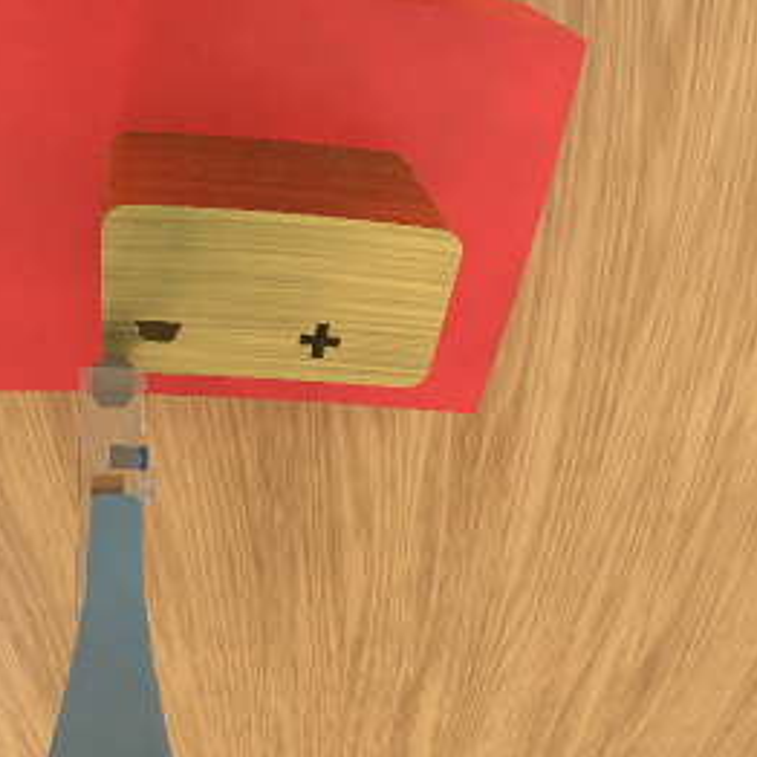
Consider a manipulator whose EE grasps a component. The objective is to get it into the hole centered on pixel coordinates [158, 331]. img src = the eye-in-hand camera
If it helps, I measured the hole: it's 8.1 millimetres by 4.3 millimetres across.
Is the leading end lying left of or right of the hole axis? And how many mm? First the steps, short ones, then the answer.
Leading end at (113, 364), hole at (158, 331)
Gap along the axis ≈ 0.2 mm
Pushed straight in, it lands at (113, 363)
Its miss has a component of 43.9 px left
Scale that way ≈ 5.6 px/mm
Offset = 43.9 / 5.6 = 7.8 mm
Answer: 7.8 mm left
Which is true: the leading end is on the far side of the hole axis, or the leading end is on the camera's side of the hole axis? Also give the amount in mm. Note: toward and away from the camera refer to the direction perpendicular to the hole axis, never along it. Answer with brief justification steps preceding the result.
Leading end at (113, 364), hole at (158, 331)
Gap along the axis ≈ 0.2 mm
Pushed straight in, it lands at (113, 363)
Its miss has a component of 32.4 px away from the camera
Scale that way ≈ 4.6 px/mm
Offset = 32.4 / 4.6 = 7.0 mm
Answer: 7.0 mm to the far side
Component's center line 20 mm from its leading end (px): (110, 433)
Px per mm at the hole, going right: 5.7
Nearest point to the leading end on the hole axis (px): (158, 332)
